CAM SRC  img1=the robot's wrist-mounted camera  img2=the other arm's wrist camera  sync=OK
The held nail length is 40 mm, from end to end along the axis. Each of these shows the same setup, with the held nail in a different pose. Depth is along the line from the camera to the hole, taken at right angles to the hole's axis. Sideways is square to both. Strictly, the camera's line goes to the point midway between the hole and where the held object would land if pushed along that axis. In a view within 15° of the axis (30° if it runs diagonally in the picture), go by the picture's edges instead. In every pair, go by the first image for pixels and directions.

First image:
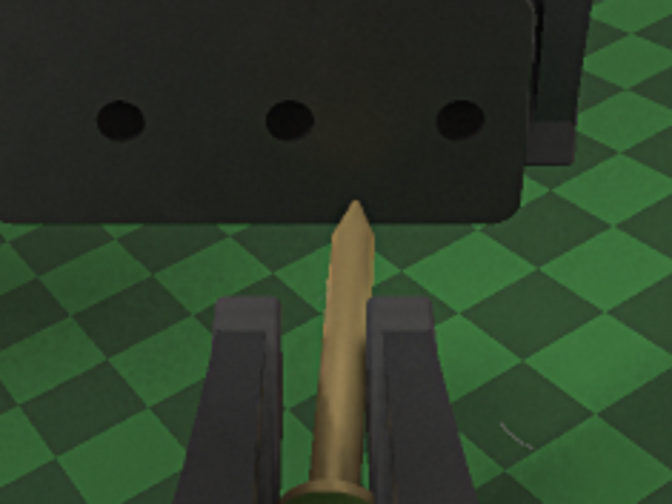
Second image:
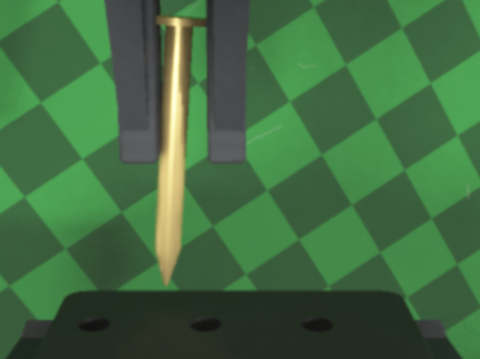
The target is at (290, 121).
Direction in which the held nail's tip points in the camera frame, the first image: [0.10, -0.51, 0.86]

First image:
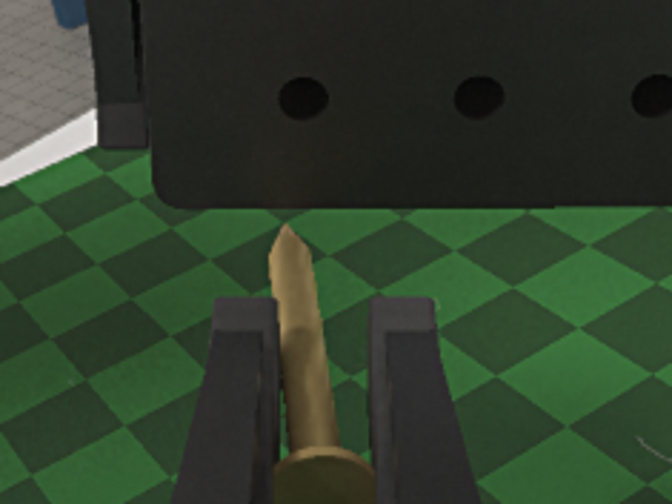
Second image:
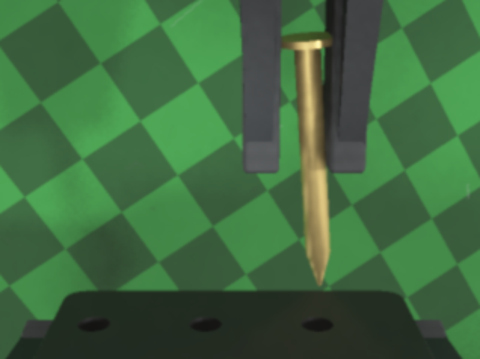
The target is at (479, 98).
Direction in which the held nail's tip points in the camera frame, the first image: [-0.05, -0.38, 0.92]

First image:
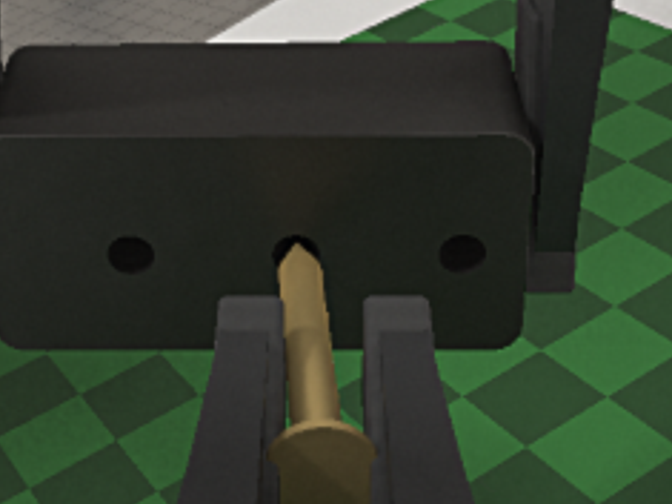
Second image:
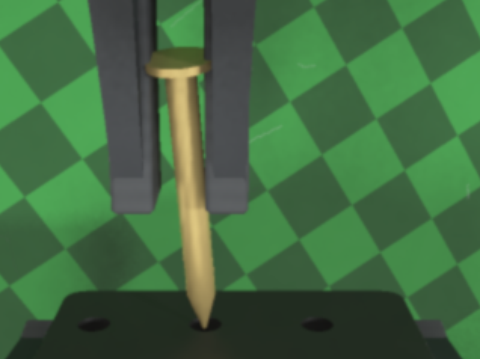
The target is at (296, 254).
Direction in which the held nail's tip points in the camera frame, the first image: [-0.02, -0.29, 0.96]

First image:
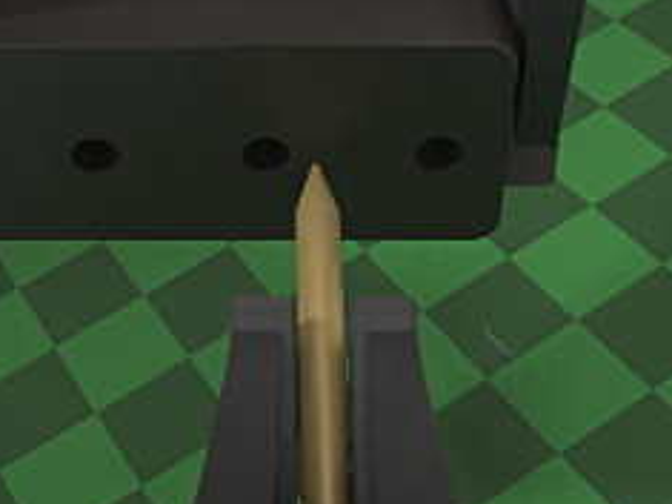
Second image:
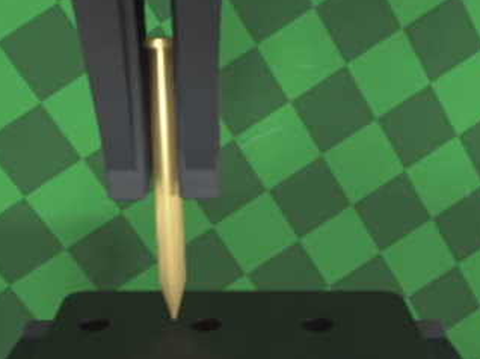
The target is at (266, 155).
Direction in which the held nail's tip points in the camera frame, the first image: [0.00, -0.69, 0.73]

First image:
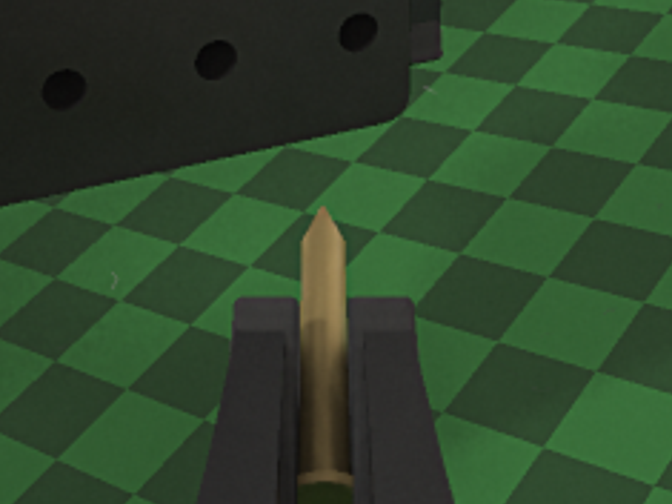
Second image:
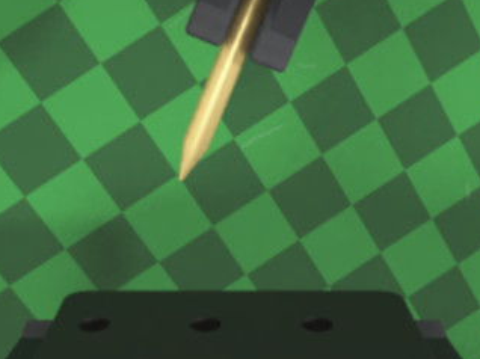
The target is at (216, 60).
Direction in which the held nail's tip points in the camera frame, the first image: [0.03, -0.47, 0.88]

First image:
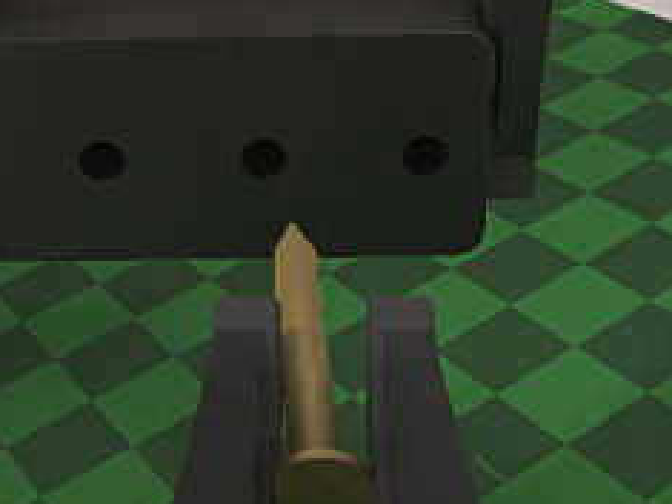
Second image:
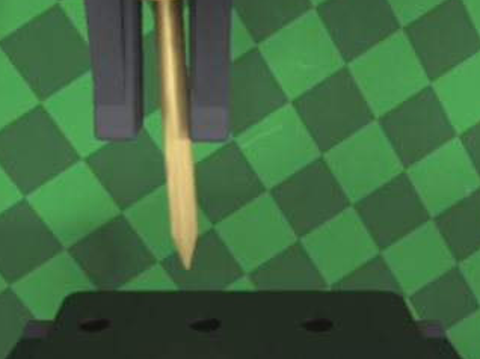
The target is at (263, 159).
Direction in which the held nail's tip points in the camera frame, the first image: [-0.03, -0.39, 0.92]
